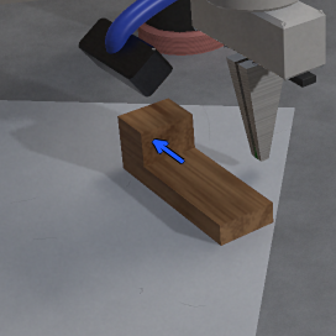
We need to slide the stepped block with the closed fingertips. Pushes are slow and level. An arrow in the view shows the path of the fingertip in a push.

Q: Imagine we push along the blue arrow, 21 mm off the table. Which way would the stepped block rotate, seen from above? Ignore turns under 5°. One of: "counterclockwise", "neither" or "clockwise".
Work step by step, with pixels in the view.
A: The push goes from (182, 161) to (155, 141).
In the view, it goes mostly left.
The center of mass is at (182, 168). Projected to the push's height, it's at (182, 161).
The push's line passes through the center of mass.
Pushing left, through the center of mass, slides it with almost no turn.
Answer: neither
